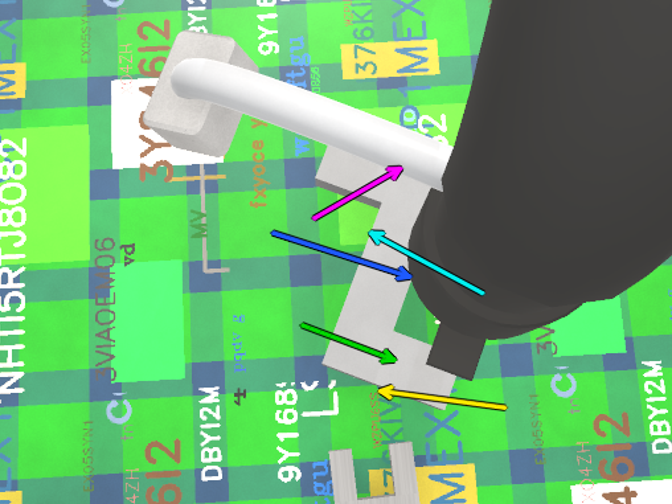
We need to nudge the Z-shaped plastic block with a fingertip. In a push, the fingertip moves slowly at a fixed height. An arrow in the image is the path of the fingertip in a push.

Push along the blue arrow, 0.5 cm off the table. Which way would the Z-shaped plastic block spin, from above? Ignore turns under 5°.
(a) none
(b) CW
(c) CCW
a
